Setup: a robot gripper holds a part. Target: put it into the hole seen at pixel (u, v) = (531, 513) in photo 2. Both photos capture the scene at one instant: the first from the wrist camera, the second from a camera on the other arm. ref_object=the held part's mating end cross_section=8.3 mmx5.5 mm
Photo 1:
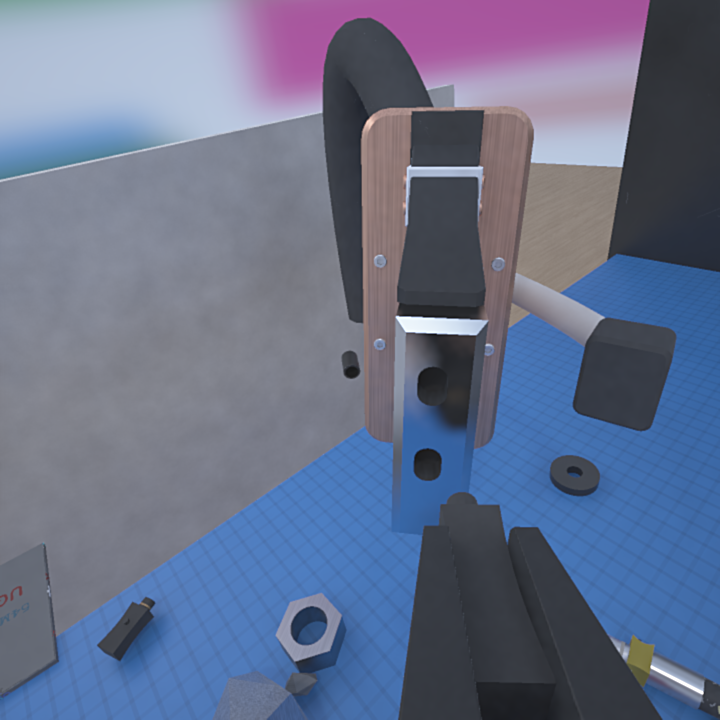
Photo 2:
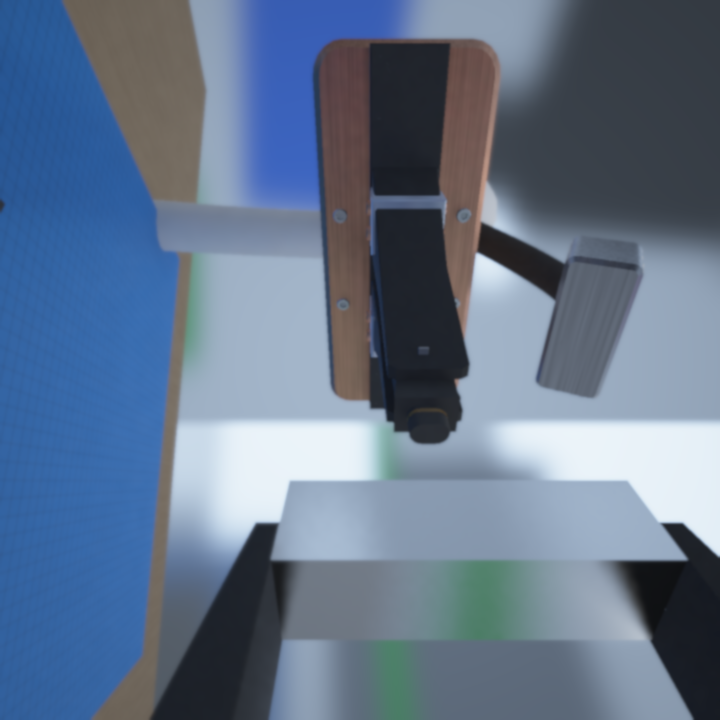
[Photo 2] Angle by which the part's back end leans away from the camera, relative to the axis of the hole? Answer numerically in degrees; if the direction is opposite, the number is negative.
-6.6

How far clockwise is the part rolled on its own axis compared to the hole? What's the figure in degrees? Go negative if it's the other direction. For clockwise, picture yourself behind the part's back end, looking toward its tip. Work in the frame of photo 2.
0.0

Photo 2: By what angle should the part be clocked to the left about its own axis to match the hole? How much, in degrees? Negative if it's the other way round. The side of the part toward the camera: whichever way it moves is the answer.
0.0

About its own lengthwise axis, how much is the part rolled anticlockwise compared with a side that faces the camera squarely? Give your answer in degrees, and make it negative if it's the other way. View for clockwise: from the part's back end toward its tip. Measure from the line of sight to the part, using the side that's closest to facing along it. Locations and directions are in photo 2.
12.1

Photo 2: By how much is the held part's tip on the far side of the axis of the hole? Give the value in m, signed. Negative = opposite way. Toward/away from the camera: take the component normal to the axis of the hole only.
-0.011

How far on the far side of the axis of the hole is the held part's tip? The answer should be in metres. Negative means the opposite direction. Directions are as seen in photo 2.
-0.011

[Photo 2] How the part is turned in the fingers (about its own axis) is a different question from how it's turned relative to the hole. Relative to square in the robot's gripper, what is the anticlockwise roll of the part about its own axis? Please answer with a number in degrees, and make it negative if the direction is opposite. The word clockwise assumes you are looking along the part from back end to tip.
0.0
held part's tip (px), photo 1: (460, 508)
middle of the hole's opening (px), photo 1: (432, 386)
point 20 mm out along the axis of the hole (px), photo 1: (430, 448)
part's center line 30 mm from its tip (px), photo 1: (500, 696)
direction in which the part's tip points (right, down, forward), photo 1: [0.02, -0.44, 0.90]
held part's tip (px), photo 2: (429, 434)
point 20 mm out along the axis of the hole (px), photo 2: (501, 443)
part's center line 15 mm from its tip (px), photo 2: (421, 388)
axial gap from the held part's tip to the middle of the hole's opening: 0.015 m
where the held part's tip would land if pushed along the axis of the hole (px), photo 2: (440, 486)
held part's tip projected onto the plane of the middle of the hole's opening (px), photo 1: (457, 457)
